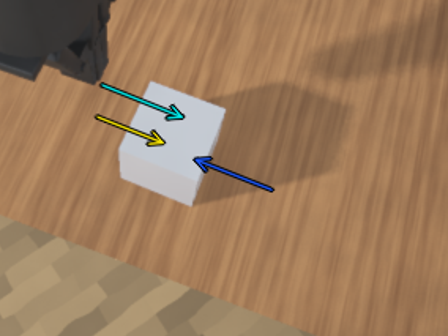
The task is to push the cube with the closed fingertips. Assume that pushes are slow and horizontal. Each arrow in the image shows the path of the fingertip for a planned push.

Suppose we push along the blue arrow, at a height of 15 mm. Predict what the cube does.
It slides along with almost no turn.
